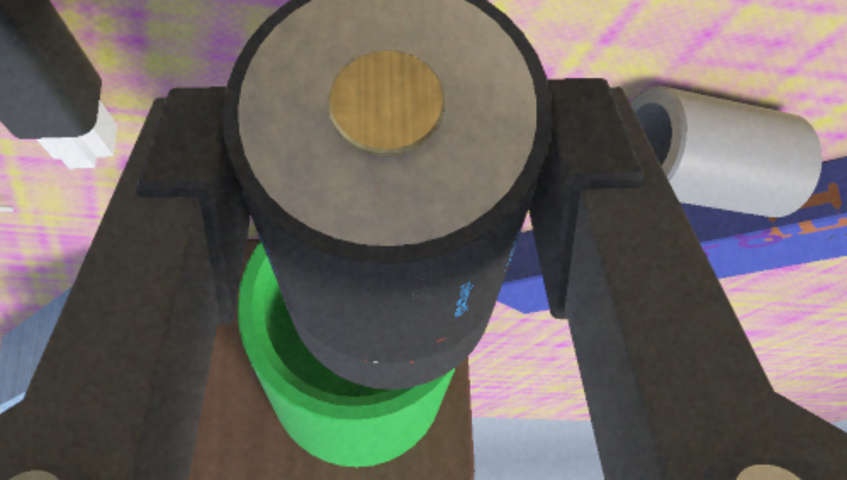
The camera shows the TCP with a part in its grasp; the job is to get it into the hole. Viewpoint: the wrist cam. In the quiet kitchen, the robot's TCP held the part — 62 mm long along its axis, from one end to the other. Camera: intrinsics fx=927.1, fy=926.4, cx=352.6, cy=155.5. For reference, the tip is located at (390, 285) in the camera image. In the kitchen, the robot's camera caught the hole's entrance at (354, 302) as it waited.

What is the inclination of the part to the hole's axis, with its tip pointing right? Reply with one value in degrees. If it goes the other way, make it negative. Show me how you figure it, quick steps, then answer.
Tip at (390, 285)
50 mm back along its center line: (387, 151)
If it were straight, that would be at (402, 150)
The difference has a component of 14.6 px left
At about 9.07 px/mm, that's 14.6 / 9.07 = 1.6 mm
Its tail end leans asin(1.6 / 50) = 2° that way, so its tip points right
Answer: 2
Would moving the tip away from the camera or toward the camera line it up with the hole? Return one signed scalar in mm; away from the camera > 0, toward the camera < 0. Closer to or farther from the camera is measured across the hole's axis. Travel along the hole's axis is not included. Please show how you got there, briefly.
Tip at (390, 285), hole at (354, 302)
Gap along the axis ≈ 22.5 mm
Pushed straight in, it lands at (387, 322)
Its miss has a component of 19.0 px toward the camera
Scale that way ≈ 5.36 px/mm
Offset = 19.0 / 5.36 = 3.5 mm
Answer: 3.5
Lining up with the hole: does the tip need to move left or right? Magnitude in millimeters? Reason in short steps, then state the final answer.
Tip at (390, 285), hole at (354, 302)
Gap along the axis ≈ 22.5 mm
Pushed straight in, it lands at (387, 322)
Its miss has a component of 33.5 px right
Scale that way ≈ 5.49 px/mm
Offset = 33.5 / 5.49 = 6.1 mm
Answer: Left, 6.1 mm
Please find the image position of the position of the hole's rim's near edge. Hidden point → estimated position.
(351, 394)
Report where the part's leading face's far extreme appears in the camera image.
(391, 189)
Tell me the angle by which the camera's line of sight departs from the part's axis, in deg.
17°
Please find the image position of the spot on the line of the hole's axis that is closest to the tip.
(352, 262)
